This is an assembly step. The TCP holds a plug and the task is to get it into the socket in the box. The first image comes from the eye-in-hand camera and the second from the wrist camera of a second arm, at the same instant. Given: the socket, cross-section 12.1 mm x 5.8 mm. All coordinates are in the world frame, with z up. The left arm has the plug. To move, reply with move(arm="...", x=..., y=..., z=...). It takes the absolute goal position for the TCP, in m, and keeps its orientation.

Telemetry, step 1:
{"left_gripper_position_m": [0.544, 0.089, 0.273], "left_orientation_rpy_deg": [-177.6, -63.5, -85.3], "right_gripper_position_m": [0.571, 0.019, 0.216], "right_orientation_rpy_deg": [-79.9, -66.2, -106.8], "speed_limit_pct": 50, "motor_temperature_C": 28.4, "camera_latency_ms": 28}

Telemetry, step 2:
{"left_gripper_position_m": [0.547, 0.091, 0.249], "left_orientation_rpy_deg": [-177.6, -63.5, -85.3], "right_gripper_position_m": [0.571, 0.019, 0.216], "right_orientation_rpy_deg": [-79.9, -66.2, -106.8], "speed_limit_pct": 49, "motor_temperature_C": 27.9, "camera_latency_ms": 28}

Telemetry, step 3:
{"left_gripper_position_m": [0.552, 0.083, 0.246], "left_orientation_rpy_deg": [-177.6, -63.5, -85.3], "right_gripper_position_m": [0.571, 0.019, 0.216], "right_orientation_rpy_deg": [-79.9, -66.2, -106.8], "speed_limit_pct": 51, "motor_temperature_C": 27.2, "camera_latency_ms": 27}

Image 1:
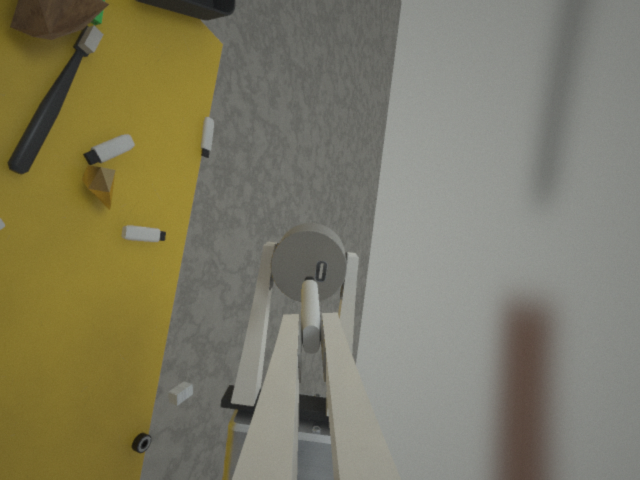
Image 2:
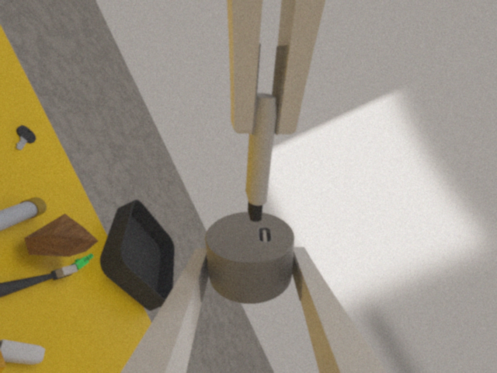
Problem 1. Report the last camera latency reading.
27 ms
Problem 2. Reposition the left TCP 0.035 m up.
move(arm="left", x=0.552, y=0.083, z=0.281)
